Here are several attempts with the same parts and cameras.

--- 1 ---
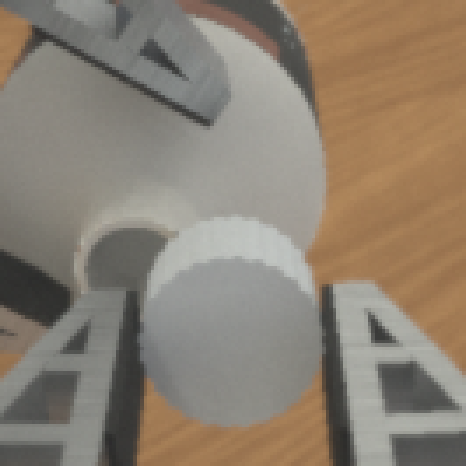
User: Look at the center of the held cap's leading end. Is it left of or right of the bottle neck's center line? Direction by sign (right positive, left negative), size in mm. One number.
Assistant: +11.4

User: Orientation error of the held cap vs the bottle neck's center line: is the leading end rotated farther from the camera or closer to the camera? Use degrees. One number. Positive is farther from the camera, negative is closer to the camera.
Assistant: +10
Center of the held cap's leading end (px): (230, 296)

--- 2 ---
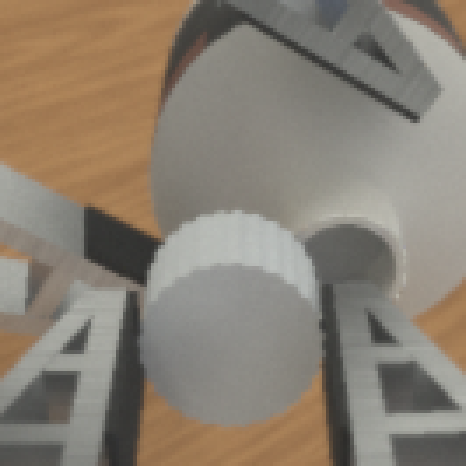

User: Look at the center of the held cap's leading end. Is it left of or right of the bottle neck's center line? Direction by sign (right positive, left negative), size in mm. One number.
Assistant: -13.1

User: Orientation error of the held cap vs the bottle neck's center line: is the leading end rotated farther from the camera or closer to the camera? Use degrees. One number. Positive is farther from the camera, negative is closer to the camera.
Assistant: +4

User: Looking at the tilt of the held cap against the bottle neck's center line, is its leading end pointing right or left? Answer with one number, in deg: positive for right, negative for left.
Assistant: 0
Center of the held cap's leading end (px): (232, 289)

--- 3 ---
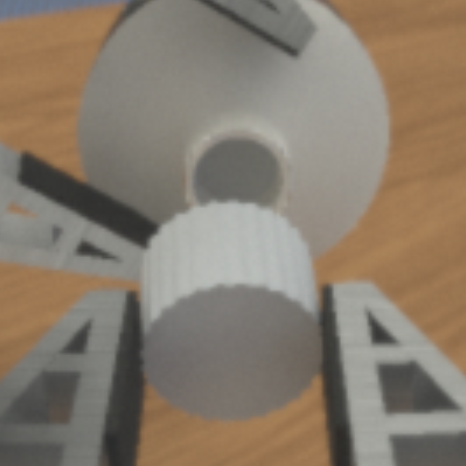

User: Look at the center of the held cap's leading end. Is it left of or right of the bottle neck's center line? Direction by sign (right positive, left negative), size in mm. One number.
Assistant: -2.3

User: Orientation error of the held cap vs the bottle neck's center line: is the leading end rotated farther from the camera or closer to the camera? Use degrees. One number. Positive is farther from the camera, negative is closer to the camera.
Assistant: -17

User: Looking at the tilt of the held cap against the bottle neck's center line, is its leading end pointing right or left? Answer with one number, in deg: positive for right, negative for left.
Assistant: -1
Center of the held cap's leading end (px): (226, 271)

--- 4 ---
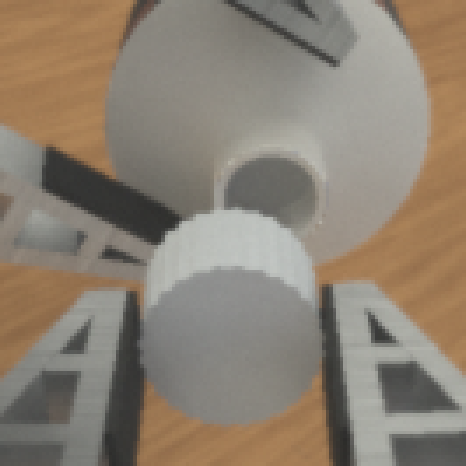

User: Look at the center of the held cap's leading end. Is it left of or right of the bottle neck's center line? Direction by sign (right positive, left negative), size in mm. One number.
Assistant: -5.1

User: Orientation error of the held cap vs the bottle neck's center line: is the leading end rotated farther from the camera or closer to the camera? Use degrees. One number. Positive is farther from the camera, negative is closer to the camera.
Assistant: +2

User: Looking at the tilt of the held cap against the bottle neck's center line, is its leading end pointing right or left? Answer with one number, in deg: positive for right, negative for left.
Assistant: -1
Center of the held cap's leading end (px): (230, 285)

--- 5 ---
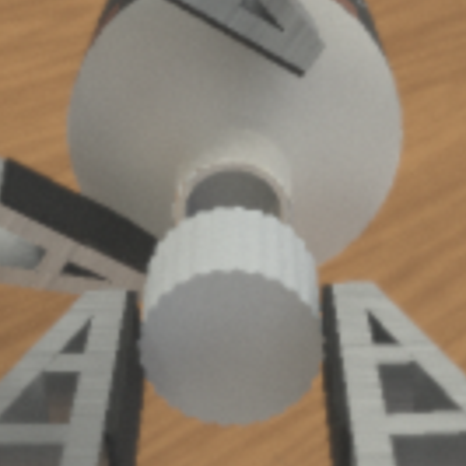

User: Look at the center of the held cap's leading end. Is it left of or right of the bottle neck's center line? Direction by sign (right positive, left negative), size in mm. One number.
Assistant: 0.0

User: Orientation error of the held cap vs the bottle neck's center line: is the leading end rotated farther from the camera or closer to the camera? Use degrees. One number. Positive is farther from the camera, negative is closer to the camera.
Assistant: 0

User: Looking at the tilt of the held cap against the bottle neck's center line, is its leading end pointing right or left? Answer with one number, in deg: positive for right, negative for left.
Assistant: 0
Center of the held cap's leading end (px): (232, 283)

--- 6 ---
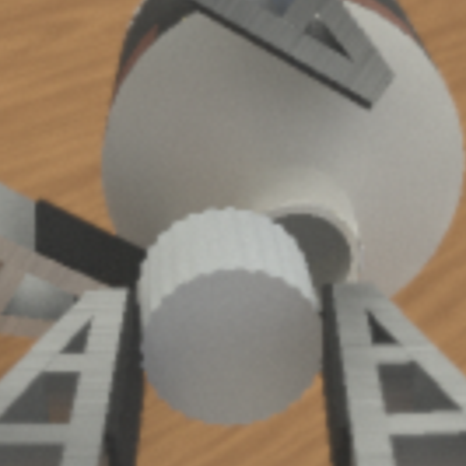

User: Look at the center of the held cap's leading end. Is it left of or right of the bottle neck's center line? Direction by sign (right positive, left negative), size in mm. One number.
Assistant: -8.8

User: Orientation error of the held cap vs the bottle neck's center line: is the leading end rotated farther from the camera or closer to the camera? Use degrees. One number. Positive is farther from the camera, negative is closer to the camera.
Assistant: 0

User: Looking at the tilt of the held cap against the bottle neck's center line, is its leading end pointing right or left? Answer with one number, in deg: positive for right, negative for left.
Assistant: -3
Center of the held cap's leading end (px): (223, 284)

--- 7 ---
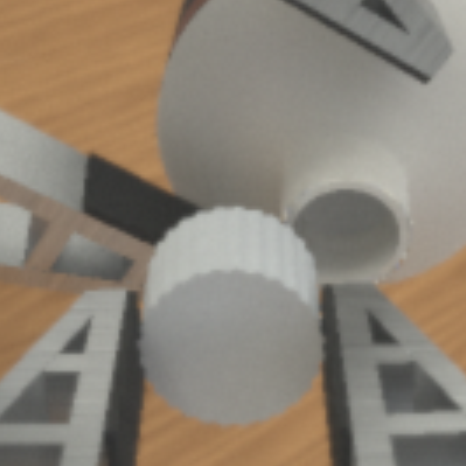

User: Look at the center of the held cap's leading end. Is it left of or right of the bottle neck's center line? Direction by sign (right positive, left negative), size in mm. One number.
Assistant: -12.7

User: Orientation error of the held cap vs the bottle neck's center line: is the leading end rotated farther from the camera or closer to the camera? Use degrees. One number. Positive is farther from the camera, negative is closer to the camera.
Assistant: +6

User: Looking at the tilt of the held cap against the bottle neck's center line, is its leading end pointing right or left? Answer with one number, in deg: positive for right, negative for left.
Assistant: -3
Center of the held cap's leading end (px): (232, 283)
